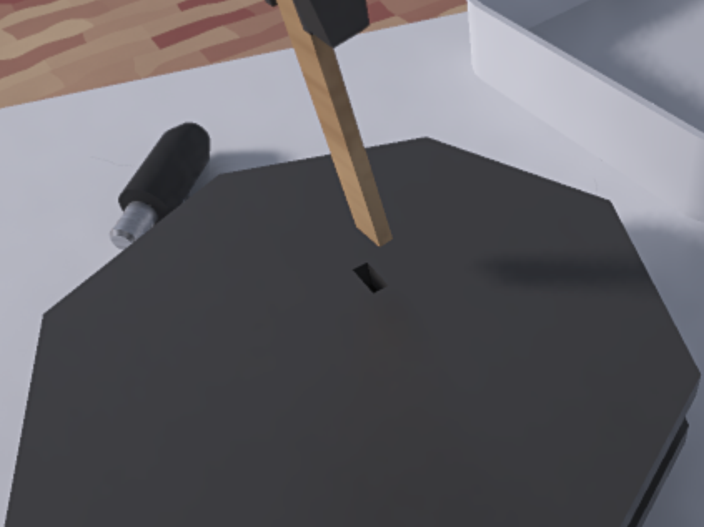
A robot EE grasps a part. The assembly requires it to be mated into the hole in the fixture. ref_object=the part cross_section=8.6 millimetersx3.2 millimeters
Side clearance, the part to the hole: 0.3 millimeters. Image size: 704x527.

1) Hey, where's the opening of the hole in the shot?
(370, 277)
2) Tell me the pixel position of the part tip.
(374, 232)
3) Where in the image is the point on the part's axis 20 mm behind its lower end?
(350, 159)
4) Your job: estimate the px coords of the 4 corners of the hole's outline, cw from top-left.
(352, 269), (367, 262), (388, 285), (373, 293)
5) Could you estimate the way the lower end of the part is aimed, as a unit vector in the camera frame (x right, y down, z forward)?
[0.10, 0.64, 0.76]
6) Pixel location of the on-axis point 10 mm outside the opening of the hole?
(362, 244)
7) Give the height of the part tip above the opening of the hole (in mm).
12
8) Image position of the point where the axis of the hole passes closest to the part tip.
(360, 237)
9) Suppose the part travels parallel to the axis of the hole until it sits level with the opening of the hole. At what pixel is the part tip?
(383, 272)
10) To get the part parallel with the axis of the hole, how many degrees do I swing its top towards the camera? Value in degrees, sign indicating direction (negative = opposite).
-1
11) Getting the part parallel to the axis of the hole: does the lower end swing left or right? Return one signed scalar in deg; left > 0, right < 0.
4
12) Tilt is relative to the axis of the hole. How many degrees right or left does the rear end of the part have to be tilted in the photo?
4° right.
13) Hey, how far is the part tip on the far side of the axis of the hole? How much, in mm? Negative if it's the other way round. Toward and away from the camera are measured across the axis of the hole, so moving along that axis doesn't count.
1
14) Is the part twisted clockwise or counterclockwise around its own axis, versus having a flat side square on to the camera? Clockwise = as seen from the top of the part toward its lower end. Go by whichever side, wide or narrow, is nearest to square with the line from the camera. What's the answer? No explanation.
Counterclockwise
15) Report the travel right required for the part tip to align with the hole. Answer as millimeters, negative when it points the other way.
-3
